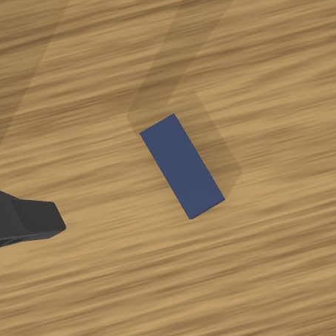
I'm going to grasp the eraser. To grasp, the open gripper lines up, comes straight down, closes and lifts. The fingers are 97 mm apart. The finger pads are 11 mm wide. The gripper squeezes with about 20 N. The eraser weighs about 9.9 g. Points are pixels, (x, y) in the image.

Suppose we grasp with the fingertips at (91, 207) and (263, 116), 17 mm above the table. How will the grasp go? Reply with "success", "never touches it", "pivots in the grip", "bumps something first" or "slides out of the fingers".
never touches it
